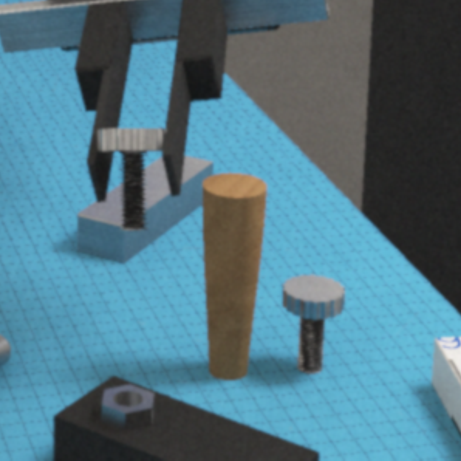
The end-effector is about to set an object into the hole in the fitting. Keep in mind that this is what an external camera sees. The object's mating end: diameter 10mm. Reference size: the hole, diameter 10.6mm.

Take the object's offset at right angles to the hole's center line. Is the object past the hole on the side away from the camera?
Yes

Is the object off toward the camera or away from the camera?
away from the camera

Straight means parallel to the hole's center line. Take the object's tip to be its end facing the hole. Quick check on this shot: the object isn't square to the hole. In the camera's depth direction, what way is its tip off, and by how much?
Toward the camera, 23°

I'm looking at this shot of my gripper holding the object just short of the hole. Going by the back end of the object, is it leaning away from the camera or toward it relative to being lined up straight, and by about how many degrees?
Away from the camera, 23°

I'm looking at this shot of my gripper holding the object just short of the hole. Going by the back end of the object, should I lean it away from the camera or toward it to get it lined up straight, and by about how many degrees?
Toward the camera, 23°

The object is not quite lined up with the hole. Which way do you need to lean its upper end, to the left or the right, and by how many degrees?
To the right, 2°

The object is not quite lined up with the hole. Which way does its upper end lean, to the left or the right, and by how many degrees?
To the left, 2°
